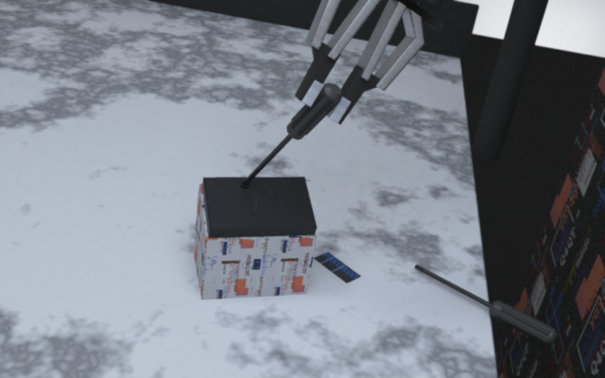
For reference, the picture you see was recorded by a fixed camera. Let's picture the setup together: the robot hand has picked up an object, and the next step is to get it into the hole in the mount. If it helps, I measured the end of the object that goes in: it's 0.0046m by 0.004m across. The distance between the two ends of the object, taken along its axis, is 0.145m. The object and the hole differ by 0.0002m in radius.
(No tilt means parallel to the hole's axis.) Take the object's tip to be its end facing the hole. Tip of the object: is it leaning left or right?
Left.

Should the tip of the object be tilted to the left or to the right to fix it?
The tip should be tilted to the right.

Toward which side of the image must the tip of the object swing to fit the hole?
Right

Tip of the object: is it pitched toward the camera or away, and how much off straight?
Away, 5°
